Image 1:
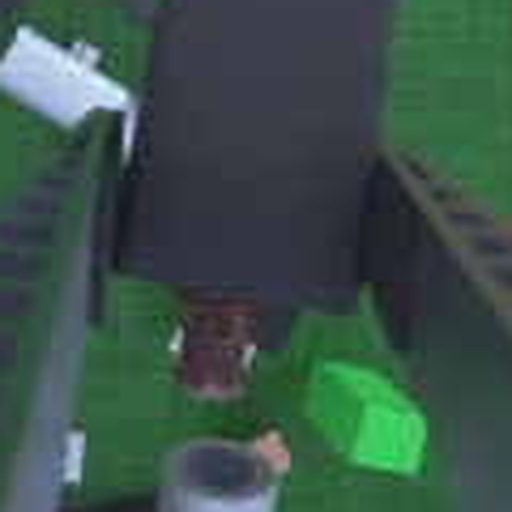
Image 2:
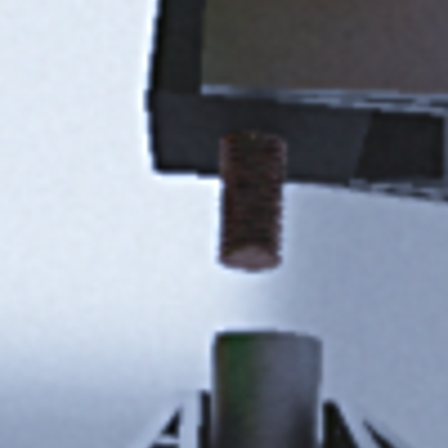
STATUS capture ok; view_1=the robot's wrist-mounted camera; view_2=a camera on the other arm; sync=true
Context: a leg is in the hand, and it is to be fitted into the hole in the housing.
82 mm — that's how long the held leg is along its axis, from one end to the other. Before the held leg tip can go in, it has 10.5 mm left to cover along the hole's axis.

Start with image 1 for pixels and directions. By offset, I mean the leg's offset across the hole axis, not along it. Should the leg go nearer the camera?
Yes

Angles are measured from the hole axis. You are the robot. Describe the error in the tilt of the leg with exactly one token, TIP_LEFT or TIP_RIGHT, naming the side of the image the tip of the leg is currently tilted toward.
TIP_LEFT

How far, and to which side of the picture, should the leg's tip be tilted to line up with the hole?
5° to the right
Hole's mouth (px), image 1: x=218, y=467
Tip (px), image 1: x=207, y=382
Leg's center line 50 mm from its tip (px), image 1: x=263, y=35
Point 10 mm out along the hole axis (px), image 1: x=222, y=397
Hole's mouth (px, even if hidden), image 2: x=266, y=338
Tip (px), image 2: x=248, y=263
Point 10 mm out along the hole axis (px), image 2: x=269, y=270
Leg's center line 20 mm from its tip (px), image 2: x=253, y=137
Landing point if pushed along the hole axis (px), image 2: x=245, y=334
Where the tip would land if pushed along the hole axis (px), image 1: x=202, y=454

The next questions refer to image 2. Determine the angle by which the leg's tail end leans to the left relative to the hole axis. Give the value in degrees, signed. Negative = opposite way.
0
